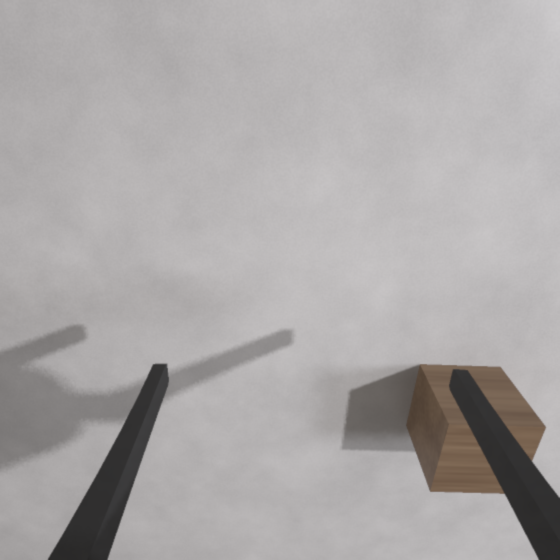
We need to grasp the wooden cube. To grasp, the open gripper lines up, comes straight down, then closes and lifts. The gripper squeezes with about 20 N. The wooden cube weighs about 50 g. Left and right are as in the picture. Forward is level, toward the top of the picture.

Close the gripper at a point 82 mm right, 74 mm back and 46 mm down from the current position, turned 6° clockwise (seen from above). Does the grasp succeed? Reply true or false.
true
